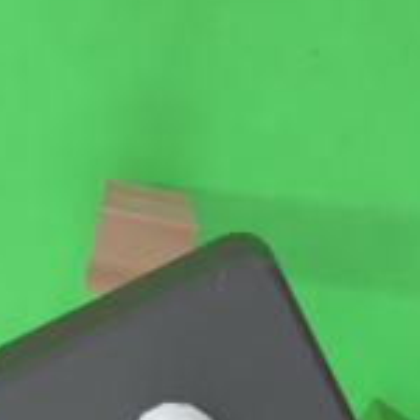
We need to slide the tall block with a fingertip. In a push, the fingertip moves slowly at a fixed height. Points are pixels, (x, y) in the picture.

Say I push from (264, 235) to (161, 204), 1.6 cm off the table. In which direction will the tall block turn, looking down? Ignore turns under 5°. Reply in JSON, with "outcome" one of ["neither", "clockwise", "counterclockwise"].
{"outcome": "counterclockwise"}
